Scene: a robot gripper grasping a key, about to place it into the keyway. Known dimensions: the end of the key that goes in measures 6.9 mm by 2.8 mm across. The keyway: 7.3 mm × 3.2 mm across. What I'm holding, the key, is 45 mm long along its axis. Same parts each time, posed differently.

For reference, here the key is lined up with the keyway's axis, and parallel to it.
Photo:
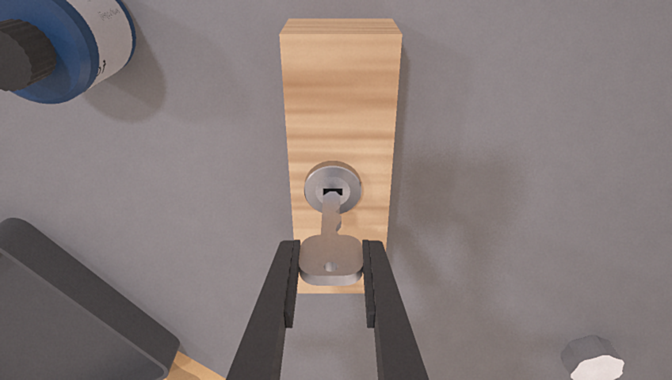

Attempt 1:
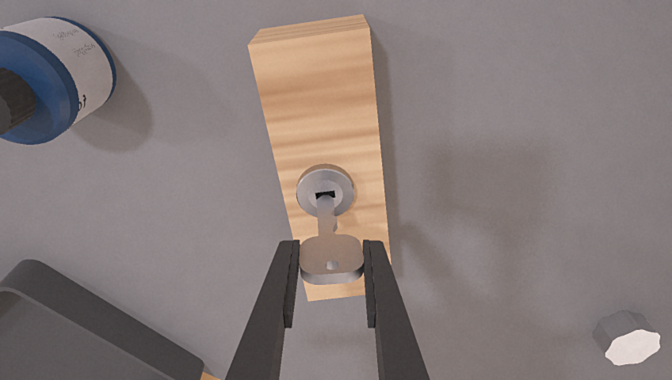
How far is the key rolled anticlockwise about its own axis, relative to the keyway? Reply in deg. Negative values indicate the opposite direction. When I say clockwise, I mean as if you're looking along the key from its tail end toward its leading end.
-6

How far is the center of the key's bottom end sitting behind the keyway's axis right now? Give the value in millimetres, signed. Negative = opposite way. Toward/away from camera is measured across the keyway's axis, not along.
1.2

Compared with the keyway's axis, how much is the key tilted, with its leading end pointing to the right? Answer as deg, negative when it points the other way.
-3

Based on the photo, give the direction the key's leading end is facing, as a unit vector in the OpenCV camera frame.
[-0.07, -0.48, 0.88]
